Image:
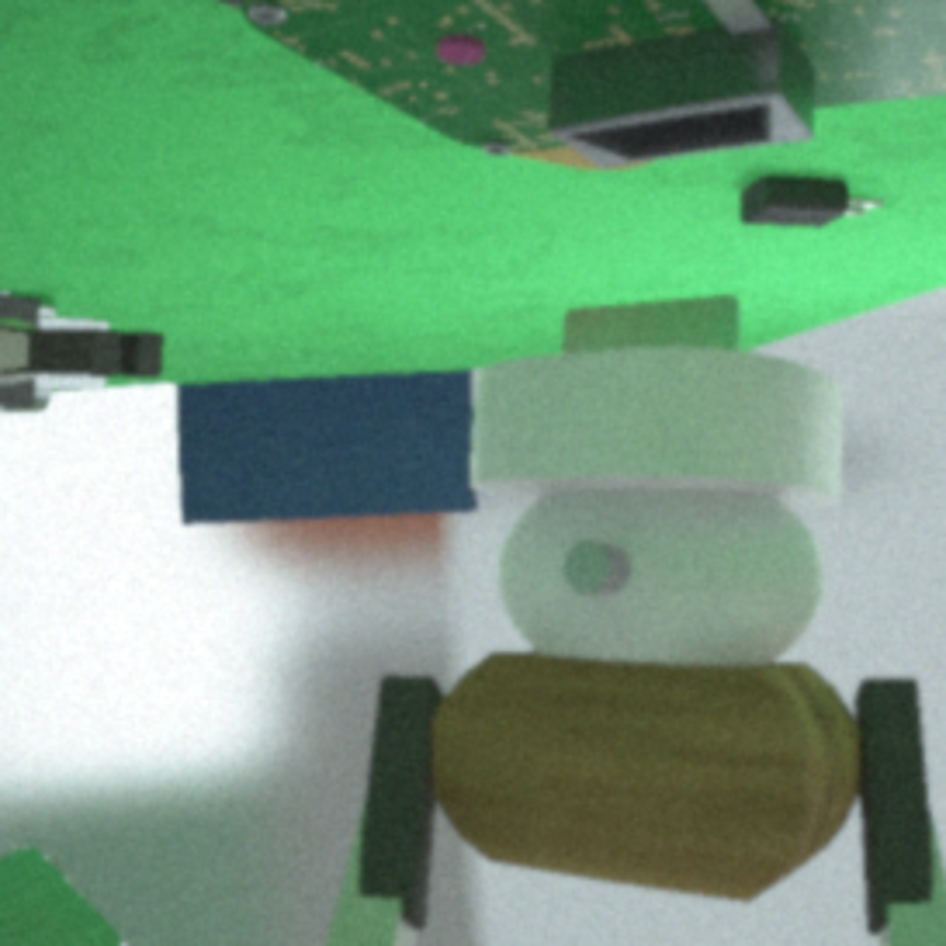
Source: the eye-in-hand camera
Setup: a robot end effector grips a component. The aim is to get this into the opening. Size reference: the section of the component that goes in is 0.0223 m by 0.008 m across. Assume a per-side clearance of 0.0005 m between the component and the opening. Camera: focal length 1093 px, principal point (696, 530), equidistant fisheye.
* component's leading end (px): (663, 309)
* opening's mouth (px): (681, 135)
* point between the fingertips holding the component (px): (647, 689)
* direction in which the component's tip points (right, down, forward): [0.03, -1.00, 0.07]
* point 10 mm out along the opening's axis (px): (679, 212)
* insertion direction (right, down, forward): [0.02, -1.00, 0.04]
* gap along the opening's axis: 21.5 mm
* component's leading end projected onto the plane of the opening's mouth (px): (667, 140)

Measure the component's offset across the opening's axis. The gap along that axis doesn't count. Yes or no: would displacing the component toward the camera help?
Yes

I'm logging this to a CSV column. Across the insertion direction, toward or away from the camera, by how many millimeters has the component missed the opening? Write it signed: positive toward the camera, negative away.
-1.8

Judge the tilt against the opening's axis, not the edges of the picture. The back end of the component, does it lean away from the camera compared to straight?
No

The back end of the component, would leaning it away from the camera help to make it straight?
Yes

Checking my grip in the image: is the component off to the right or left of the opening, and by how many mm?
Left, 1.7 mm

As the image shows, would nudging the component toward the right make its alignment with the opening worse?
No

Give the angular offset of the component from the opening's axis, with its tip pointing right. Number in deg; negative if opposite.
1
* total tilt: 2°
